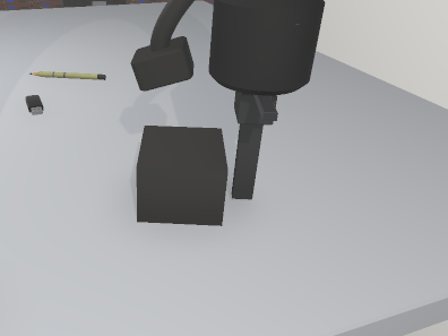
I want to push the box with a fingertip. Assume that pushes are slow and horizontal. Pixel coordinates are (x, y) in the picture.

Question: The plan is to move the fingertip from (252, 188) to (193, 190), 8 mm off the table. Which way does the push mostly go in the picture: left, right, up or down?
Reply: left

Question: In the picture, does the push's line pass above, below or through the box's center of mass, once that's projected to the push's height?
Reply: Through it

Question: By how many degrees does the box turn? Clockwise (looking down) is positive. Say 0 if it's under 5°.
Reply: 0
